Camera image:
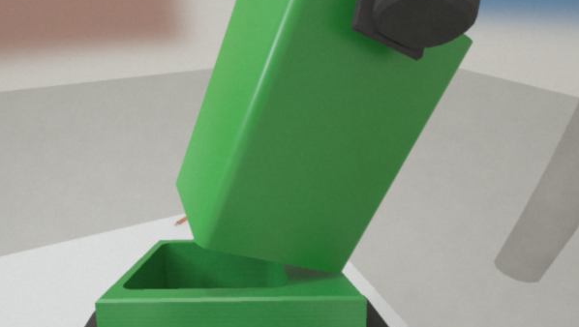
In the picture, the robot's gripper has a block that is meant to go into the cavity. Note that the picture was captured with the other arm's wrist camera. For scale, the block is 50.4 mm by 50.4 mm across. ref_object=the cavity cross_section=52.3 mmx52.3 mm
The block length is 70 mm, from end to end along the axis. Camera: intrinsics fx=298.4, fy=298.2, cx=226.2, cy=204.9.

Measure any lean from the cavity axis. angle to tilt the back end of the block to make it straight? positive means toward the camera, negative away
-10°
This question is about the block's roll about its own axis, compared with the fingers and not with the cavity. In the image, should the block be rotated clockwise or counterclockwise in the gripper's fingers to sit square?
clockwise
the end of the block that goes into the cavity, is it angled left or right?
left
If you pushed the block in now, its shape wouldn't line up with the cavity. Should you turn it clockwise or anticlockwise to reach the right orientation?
Turn it clockwise.
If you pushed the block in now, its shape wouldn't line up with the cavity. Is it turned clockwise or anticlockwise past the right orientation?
It's turned anticlockwise past it.
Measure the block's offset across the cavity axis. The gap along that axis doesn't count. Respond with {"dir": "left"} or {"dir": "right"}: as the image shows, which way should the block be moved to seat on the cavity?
{"dir": "left"}
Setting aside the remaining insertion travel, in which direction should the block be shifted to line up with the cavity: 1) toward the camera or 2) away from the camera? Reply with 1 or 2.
2
